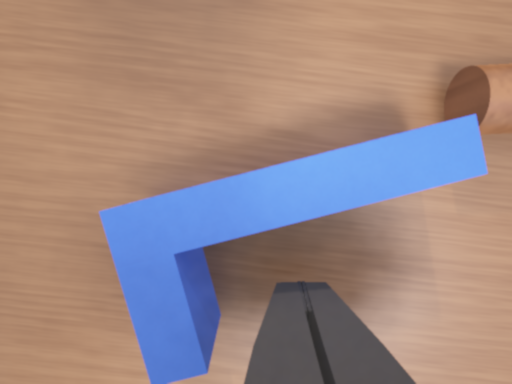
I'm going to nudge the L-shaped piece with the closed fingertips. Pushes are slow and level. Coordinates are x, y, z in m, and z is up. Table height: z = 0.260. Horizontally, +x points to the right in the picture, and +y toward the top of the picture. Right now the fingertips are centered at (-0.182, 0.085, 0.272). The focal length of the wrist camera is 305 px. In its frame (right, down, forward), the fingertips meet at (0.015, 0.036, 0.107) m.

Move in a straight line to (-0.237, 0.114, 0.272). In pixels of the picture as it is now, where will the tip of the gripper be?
(141, 213)

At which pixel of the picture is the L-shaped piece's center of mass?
(258, 216)

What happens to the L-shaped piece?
It slides, and turns clockwise by about 35° (seen from above).

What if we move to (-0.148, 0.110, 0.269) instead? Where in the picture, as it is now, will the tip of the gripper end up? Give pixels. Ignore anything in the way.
(396, 221)

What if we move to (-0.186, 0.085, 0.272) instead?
(288, 293)

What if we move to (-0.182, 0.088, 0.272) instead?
(300, 285)
